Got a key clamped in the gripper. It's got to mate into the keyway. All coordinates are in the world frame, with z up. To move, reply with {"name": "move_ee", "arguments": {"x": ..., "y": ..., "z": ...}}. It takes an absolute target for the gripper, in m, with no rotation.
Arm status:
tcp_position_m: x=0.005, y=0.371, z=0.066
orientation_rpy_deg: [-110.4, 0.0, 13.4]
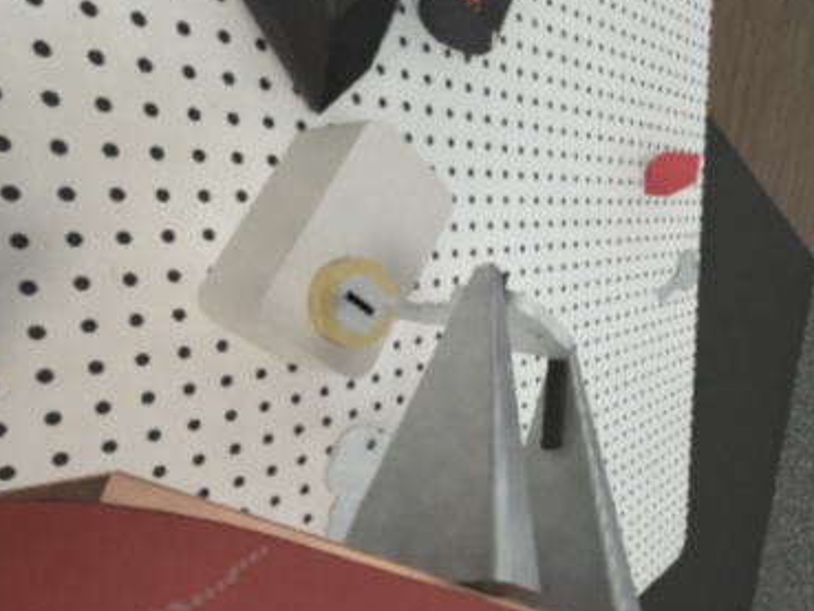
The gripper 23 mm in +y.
{"name": "move_ee", "arguments": {"x": 0.005, "y": 0.394, "z": 0.066}}
